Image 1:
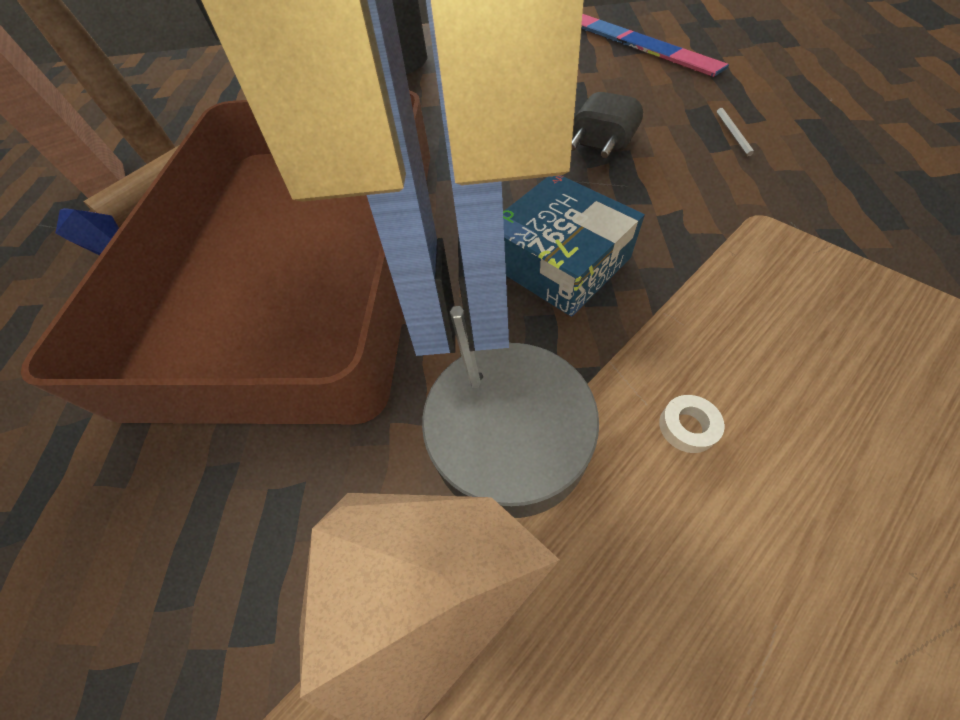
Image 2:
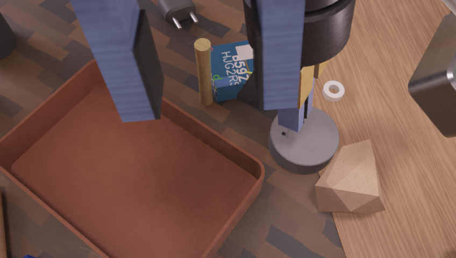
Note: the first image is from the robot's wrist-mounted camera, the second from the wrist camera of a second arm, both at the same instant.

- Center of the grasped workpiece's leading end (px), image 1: (475, 383)
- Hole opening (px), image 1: (477, 376)
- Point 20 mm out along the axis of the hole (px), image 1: (472, 345)
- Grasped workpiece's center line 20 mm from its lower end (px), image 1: (468, 358)
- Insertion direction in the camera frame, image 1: [0.07, 0.51, 0.86]
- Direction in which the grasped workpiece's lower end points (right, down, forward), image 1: [0.09, 0.43, 0.90]
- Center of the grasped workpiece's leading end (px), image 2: (287, 135)
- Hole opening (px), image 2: (283, 133)
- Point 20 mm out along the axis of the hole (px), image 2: (286, 122)
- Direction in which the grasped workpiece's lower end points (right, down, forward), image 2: [-0.08, 0.42, 0.90]
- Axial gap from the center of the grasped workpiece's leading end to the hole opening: 1.7 mm
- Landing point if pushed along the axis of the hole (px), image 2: (286, 136)
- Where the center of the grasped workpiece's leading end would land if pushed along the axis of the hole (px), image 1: (475, 385)
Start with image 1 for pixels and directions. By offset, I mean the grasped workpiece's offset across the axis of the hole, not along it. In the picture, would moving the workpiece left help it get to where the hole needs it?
No
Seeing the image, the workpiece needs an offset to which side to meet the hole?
The right
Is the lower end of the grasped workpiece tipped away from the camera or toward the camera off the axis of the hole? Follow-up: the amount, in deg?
Away, 5 deg
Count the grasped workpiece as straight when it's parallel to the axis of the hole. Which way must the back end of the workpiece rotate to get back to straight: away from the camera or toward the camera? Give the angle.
Away from the camera, 5°
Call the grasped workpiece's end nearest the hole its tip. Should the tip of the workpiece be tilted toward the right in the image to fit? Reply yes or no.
no
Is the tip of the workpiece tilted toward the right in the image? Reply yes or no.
yes
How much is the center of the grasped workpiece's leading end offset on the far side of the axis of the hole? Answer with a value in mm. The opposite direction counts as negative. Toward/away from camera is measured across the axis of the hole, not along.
-3.7
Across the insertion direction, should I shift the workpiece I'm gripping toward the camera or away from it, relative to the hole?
I should shift it away from the camera.
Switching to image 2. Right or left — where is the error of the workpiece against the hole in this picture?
Right
